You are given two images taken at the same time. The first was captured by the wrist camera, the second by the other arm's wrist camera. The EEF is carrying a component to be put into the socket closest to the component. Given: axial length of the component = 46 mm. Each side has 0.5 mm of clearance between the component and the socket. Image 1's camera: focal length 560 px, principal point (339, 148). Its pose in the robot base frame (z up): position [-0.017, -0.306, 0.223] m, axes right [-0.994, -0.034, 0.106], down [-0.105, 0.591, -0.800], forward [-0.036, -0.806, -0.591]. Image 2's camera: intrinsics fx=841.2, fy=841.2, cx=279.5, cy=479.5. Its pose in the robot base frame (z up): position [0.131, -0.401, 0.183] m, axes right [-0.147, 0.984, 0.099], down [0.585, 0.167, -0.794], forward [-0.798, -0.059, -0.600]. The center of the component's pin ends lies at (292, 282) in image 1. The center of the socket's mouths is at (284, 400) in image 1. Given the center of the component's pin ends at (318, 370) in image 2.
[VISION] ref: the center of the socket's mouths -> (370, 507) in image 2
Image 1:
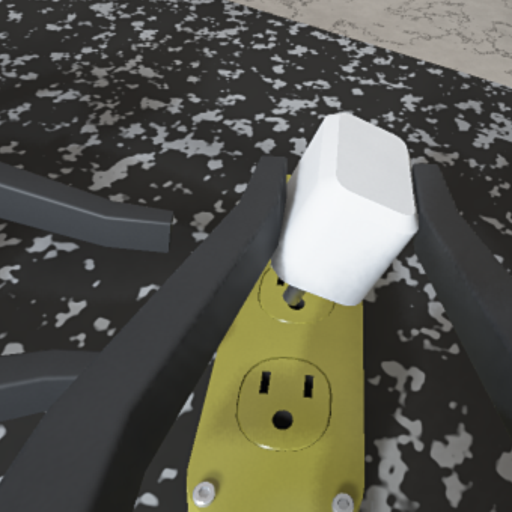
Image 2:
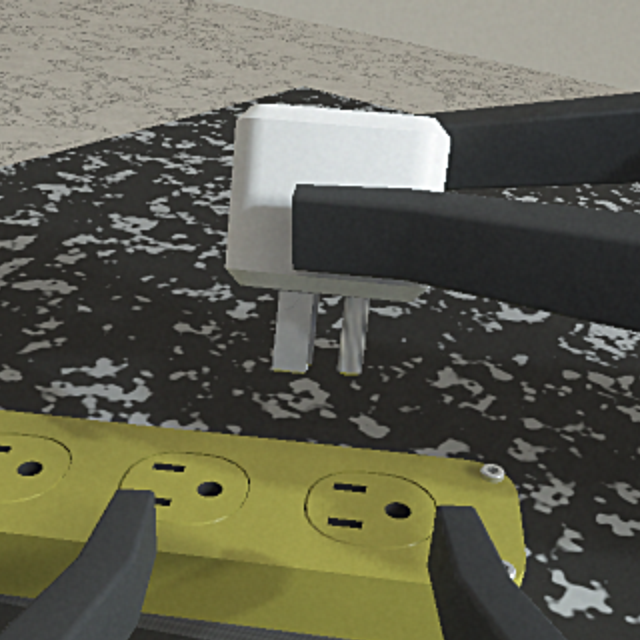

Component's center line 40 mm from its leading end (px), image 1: (362, 177)
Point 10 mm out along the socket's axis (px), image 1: (287, 378)
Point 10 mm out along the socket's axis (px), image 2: (375, 470)
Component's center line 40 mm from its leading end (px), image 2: (342, 152)
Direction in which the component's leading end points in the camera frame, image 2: [-0.09, 0.96, 0.27]
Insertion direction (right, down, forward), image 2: [-0.03, 0.80, 0.59]
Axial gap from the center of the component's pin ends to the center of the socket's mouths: 33 mm
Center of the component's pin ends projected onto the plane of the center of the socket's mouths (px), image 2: (310, 504)
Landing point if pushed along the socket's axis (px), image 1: (285, 360)

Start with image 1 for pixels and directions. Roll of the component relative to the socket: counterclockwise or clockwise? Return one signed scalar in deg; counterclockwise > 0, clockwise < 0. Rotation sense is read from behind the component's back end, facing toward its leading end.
0

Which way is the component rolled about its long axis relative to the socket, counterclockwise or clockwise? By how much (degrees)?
0 degrees

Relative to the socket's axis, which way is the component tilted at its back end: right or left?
Right

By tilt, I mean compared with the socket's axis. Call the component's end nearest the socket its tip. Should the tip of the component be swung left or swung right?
It should be swung right.

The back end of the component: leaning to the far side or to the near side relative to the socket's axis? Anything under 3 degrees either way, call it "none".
none

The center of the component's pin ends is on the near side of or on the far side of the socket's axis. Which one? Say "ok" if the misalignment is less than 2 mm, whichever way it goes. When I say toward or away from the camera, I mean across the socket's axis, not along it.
Far side

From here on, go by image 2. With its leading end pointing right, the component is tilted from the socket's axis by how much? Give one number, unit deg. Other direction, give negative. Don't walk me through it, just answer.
-1

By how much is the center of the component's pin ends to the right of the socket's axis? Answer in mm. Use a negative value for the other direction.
-13
